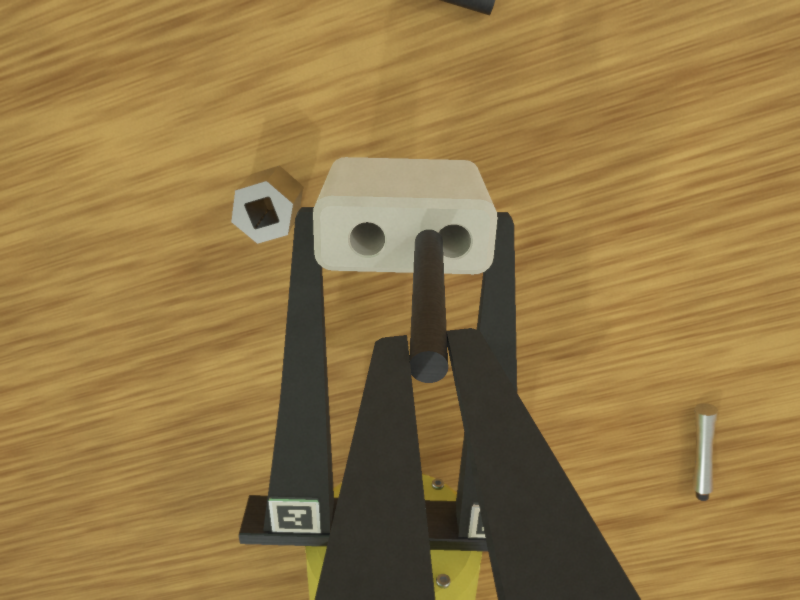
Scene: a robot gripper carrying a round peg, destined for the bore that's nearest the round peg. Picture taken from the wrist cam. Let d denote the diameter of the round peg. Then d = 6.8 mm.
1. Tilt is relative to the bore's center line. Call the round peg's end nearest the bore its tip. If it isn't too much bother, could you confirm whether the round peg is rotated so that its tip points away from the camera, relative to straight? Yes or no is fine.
No
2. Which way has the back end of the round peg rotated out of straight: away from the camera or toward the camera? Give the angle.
Away from the camera, 4°
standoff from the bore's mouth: 3.0 mm
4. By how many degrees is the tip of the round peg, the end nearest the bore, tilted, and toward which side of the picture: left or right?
3° to the right
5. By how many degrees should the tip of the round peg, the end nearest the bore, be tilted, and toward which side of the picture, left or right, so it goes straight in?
3° to the left
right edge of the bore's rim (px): [471, 239]
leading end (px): [428, 242]
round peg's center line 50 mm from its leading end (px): [428, 363]
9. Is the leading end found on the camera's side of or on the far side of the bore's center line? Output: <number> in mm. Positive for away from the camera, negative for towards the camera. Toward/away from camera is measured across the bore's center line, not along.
-2.1
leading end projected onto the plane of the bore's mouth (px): [428, 238]
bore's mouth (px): [453, 242]
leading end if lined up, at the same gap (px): [454, 246]
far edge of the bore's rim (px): [455, 258]
